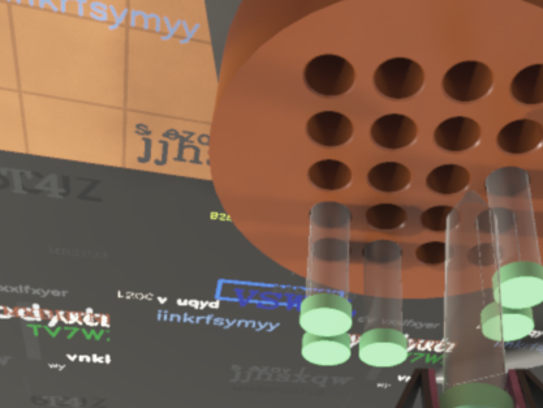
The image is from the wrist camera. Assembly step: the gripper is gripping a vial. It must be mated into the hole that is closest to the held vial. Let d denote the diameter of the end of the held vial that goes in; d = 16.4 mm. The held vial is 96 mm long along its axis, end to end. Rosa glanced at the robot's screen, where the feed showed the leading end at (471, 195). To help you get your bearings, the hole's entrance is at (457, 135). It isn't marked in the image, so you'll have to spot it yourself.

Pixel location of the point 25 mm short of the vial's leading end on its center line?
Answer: (472, 243)

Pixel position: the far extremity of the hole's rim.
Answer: (459, 152)

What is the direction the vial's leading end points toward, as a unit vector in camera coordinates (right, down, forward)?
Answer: [0.08, -0.74, 0.67]

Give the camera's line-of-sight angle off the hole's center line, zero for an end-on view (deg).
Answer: 43.2

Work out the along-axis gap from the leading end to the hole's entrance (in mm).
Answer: 32.8

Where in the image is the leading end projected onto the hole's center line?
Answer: (463, 203)

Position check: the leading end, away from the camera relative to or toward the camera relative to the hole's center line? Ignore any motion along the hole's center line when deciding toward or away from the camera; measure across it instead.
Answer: toward

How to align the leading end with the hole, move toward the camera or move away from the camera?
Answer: away

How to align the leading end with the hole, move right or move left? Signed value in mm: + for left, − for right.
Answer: 2.9

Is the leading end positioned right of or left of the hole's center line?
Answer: right

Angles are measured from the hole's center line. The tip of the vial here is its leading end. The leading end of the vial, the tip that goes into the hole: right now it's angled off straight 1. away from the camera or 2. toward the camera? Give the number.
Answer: 1

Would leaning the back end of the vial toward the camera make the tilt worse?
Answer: Yes

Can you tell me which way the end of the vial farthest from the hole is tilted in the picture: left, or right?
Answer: Left

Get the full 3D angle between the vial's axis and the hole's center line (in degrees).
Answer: 11.7
